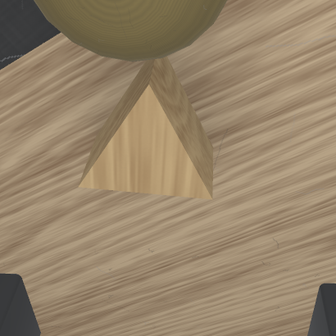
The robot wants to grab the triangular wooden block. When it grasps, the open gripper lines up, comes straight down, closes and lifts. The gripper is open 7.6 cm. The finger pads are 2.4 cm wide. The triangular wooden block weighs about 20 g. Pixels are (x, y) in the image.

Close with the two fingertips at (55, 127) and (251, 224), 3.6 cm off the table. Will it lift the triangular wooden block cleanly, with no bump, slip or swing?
No.
